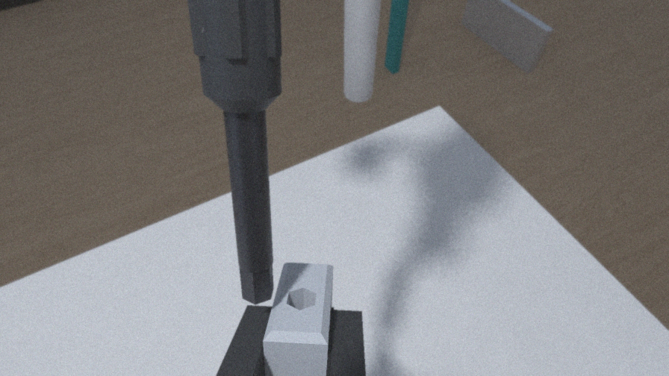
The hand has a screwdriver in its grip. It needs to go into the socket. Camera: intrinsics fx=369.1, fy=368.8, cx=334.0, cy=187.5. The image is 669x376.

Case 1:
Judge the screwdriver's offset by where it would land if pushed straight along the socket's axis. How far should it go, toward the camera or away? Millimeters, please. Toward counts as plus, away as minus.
-1.9 mm
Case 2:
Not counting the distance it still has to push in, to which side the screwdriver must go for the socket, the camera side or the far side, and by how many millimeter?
To the far side, 1.9 mm.
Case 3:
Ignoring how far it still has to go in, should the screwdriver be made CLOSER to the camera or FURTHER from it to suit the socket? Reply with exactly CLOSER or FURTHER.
FURTHER
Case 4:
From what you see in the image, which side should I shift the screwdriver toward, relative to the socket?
The right
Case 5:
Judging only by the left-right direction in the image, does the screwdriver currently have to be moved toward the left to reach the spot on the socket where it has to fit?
No
